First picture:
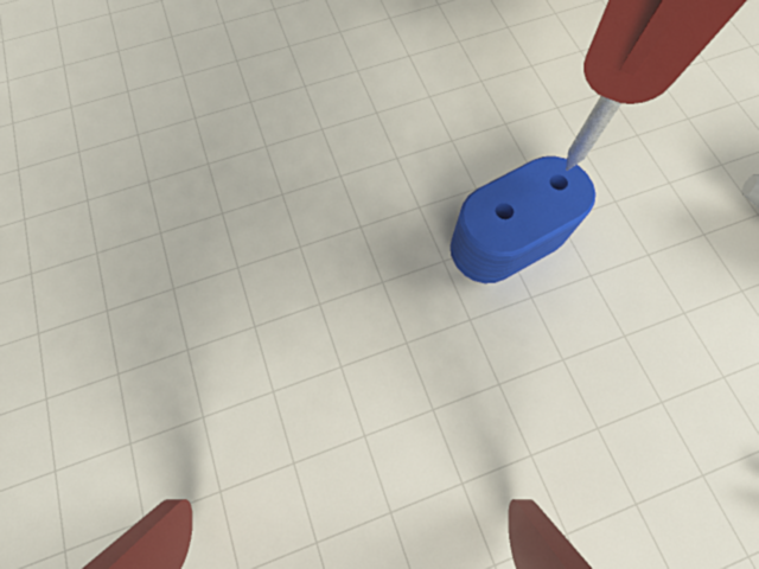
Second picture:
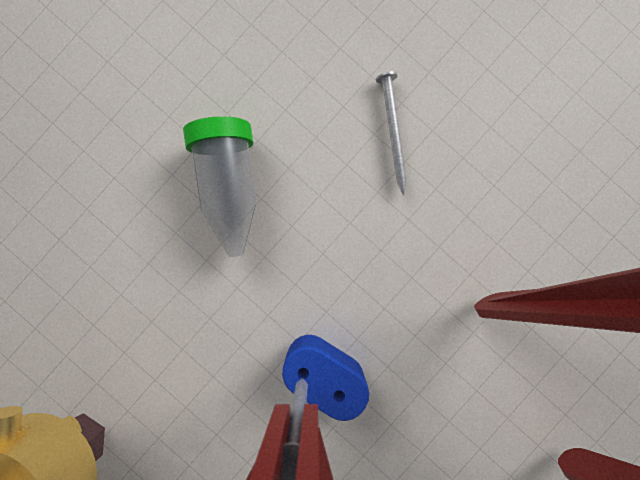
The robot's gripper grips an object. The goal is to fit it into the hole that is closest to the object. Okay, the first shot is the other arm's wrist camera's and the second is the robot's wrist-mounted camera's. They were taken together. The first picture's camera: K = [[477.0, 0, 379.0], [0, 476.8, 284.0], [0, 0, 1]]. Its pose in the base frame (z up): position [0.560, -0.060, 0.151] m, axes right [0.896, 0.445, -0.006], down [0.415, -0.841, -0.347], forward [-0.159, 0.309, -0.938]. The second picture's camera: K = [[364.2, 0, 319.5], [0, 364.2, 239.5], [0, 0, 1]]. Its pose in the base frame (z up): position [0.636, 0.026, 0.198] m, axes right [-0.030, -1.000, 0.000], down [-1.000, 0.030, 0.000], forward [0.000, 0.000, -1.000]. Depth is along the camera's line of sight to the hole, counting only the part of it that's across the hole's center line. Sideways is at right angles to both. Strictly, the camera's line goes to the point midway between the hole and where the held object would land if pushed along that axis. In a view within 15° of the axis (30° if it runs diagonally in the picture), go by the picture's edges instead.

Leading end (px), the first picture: [567, 169]
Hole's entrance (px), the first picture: [558, 182]
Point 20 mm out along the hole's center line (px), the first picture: [584, 141]
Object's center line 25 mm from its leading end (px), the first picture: [604, 110]
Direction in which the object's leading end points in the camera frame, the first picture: [0.01, 0.35, 0.94]
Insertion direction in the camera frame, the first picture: [0.01, 0.35, 0.94]
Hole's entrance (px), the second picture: [303, 373]
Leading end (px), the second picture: [302, 379]
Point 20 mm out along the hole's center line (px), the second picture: [301, 390]
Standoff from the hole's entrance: 7.0 mm
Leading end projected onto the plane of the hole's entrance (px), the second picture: [303, 373]
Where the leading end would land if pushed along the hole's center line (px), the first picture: [558, 182]

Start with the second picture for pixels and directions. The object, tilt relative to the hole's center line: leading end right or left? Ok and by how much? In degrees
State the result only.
0°

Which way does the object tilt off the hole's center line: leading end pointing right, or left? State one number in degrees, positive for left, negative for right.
0
